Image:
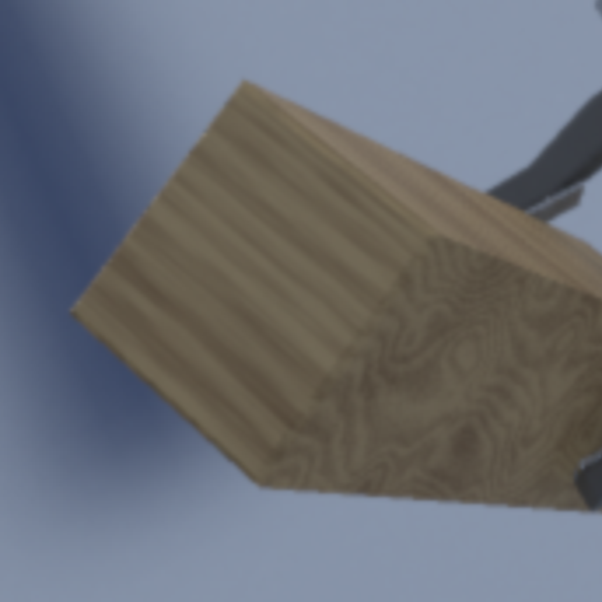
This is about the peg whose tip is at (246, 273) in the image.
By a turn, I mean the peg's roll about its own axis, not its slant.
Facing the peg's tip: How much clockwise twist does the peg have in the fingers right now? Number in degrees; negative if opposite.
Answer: -19
